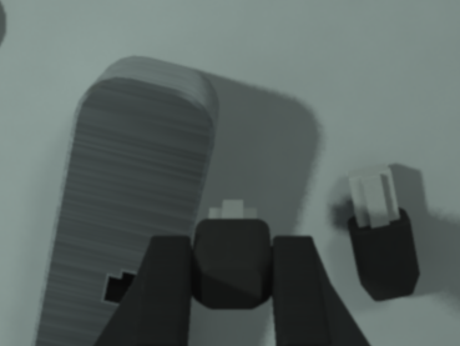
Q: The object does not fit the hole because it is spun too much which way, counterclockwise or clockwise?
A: counterclockwise

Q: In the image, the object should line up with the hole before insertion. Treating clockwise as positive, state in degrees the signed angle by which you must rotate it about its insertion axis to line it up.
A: +14°

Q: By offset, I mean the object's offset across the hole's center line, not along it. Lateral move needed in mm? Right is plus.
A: -22 mm

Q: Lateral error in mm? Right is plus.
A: 22 mm

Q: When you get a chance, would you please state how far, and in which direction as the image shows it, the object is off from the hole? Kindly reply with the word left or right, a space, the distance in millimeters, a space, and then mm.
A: right 22 mm

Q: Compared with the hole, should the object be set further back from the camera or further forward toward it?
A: Further back

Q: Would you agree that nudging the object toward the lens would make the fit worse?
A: Yes

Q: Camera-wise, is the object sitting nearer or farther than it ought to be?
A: nearer
